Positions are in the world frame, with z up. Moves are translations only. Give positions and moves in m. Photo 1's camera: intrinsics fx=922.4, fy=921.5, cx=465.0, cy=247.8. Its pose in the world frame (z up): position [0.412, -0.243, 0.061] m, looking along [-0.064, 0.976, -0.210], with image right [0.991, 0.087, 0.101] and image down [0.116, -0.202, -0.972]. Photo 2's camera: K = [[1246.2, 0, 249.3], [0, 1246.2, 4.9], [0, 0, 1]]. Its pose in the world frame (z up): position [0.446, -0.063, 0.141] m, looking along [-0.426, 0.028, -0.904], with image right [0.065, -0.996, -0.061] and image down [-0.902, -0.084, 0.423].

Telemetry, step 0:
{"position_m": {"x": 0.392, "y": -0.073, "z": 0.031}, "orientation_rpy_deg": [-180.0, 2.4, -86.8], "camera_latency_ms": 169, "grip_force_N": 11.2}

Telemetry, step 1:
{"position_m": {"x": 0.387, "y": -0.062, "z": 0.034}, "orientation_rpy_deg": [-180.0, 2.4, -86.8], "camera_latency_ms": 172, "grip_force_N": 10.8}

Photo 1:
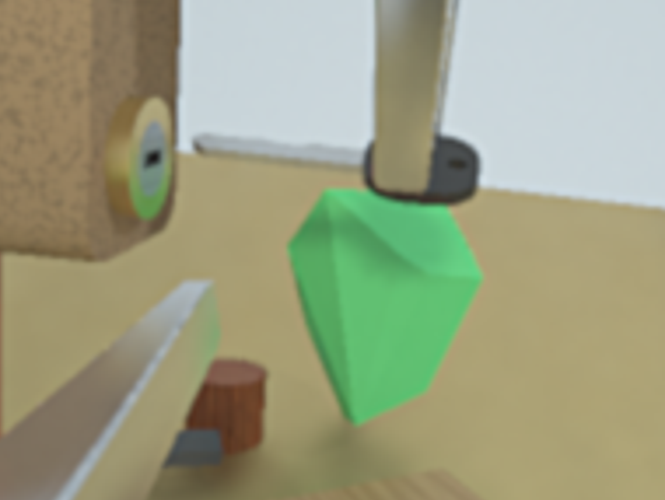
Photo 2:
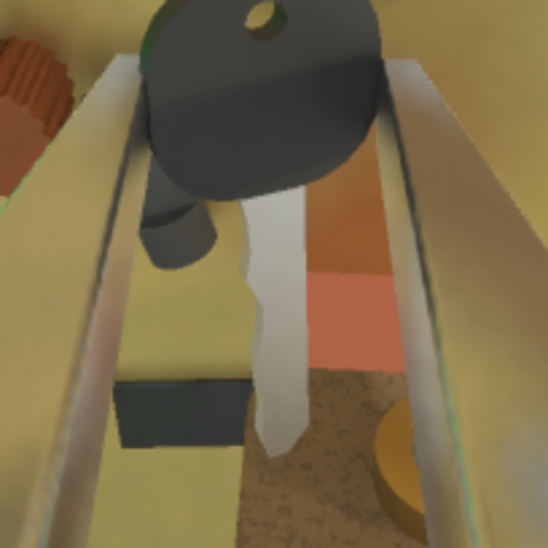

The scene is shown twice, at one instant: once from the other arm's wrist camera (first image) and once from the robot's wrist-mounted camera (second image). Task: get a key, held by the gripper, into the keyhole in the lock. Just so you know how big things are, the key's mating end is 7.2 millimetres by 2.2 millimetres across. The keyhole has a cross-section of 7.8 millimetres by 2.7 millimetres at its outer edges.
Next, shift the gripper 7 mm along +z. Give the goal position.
{"x": 0.387, "y": -0.062, "z": 0.041}
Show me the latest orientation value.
[-180.0, 2.4, -86.8]
